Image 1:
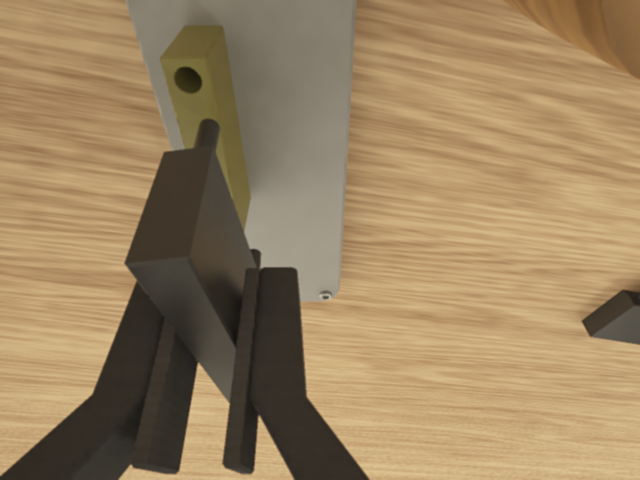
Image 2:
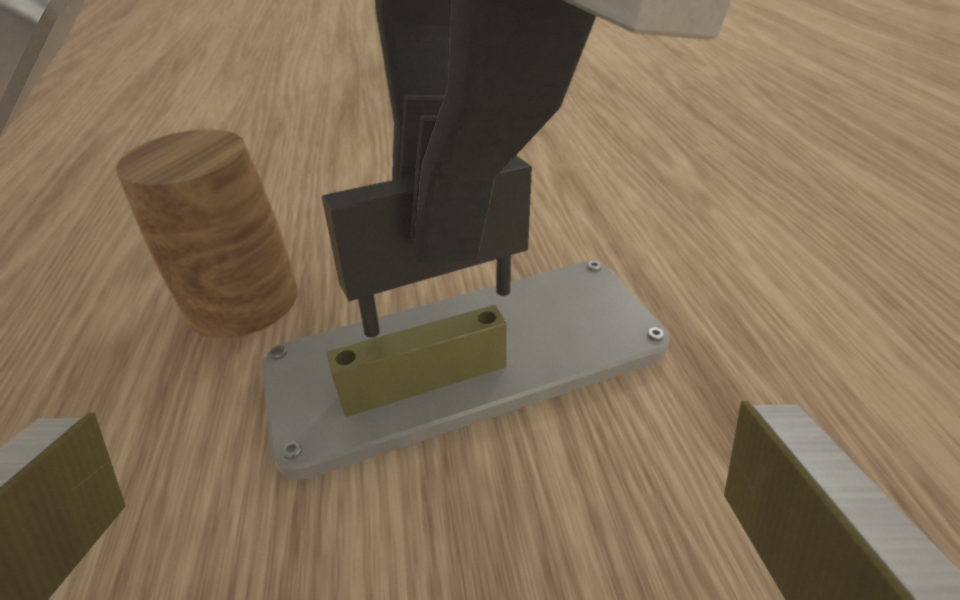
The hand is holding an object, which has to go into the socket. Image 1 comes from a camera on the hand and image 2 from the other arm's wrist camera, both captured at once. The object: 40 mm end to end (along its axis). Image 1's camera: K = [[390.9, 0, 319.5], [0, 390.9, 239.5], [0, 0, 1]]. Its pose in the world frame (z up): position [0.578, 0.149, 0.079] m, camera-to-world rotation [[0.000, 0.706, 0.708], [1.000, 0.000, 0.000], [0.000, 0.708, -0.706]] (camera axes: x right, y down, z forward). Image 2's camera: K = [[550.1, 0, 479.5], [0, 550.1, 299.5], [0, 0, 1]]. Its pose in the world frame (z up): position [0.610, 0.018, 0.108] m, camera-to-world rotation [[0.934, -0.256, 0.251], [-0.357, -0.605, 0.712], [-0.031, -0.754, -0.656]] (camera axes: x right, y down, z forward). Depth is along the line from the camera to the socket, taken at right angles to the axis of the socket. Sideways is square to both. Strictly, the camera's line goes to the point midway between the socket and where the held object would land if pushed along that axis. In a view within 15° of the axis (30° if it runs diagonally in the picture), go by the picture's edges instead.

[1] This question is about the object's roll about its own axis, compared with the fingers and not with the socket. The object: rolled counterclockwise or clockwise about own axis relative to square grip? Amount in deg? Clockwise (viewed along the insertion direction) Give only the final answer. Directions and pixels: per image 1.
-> counterclockwise, 5.7°
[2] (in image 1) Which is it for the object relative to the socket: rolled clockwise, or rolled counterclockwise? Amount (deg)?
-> counterclockwise, 5.8°
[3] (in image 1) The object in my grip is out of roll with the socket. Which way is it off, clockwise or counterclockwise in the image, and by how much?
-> Counterclockwise, by 5.8°.
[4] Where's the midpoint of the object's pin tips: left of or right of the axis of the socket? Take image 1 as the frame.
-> right
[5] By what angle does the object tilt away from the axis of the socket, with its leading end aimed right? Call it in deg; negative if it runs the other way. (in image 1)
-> -4.2
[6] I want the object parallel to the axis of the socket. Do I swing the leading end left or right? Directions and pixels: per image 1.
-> right
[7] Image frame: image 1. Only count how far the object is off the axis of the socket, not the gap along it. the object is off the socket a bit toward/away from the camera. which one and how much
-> away, 6 mm
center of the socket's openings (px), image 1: (208, 166)
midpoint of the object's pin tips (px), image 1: (235, 198)
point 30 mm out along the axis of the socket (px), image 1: (174, 266)
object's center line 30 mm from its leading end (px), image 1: (221, 304)
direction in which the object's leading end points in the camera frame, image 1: [-0.06, -0.74, 0.67]
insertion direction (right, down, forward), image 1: [0.00, -0.71, 0.71]
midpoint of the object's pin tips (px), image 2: (440, 312)
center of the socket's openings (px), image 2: (418, 336)
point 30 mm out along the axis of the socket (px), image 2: (405, 245)
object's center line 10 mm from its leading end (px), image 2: (438, 283)
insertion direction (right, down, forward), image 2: [0.03, 0.75, 0.66]
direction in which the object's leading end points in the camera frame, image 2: [0.01, 0.80, 0.60]
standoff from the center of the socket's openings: 2 mm
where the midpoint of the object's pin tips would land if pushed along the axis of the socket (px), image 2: (441, 316)
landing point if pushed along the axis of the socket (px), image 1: (236, 194)
